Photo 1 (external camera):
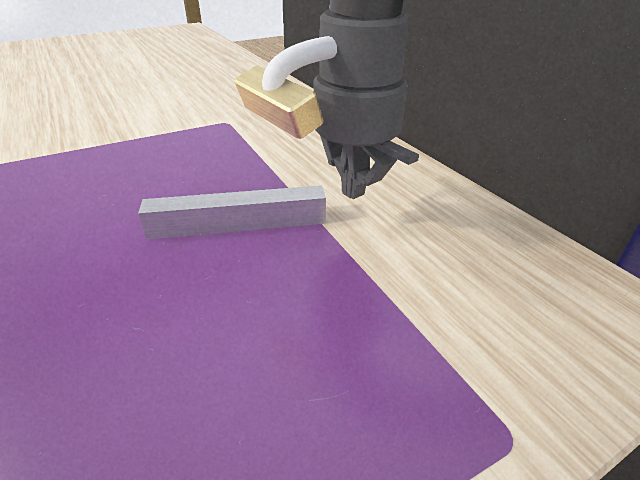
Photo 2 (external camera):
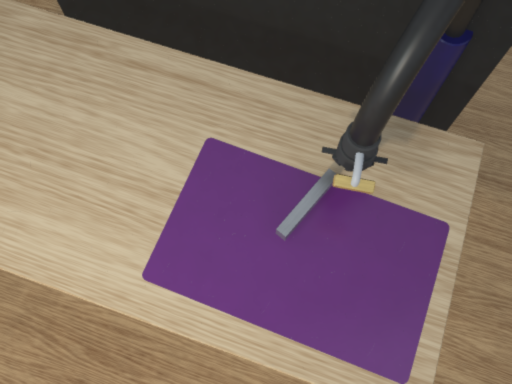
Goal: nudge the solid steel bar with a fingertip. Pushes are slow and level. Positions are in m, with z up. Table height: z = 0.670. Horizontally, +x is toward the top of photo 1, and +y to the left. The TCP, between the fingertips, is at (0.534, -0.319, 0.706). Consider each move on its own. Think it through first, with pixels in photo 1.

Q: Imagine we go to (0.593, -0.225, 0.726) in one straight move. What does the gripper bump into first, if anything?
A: Path of the gripper's tip: (353, 193) to (253, 143)
Height above the table: 0.036 m to 0.056 m
Nothing is in the way.
Answer: Nothing

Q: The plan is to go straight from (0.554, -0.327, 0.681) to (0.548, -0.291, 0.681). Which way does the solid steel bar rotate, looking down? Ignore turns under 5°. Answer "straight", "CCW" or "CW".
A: Center of mass: (236, 211)
Path: (358, 204) to (320, 207)
The line of the push goes through the center of mass.
That leaves almost no lever to turn it.
Answer: straight

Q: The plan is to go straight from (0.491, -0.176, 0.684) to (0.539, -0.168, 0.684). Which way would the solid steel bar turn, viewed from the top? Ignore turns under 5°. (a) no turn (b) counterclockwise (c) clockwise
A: Center of mass: (236, 211)
Path: (185, 240) to (189, 209)
Looking along the push, its line passes 0.043 m left of the center of mass.
Pushing on the left turns it clockwise.
Answer: c

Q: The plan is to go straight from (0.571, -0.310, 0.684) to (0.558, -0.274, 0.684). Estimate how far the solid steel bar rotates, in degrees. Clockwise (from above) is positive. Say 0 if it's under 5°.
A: Center of mass: (236, 211)
Path: (340, 193) to (303, 199)
The line of the push goes through the center of mass.
That leaves almost no lever to turn it.
Answer: 0

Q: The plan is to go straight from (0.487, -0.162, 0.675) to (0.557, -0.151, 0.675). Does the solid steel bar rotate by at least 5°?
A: Center of mass: (236, 211)
Path: (170, 253) to (178, 207)
Looking along the push, its line passes 0.057 m left of the center of mass.
Pushing on the left turns it clockwise.
Answer: Yes.

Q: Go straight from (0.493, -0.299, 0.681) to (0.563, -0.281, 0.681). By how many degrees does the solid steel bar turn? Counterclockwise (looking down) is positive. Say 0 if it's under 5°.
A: Center of mass: (236, 211)
Path: (330, 243) to (310, 199)
Looking along the push, its line passes 0.073 m right of the center of mass.
Pushing on the right turns it counterclockwise.
Answer: 26
